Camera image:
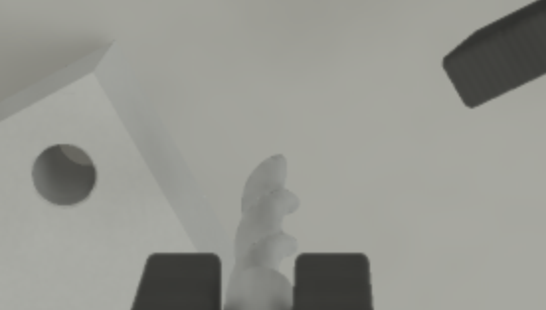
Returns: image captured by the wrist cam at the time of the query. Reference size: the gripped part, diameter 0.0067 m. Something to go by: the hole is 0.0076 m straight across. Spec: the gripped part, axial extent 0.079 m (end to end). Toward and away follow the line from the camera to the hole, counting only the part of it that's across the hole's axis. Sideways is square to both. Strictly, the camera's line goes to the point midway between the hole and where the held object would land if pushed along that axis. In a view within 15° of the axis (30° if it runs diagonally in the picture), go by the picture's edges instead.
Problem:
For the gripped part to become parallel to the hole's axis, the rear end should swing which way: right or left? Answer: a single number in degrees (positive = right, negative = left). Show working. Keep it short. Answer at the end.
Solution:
Leading end at x=273, y=180
30 mm back along its center line: x=265, y=255
If it were straight, that would be at x=261, y=255
The difference has a component of 3.7 px right
At about 9.74 px/mm, that's 3.7 / 9.74 = 0.4 mm
Its rear end leans asin(0.4 / 30) = 1° that way, so its leading end points left
So: -1
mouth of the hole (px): x=63, y=175
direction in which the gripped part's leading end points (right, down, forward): [0.00, -0.21, 0.98]

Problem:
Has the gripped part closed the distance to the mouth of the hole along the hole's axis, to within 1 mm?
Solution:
yes
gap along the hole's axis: 0.2 mm
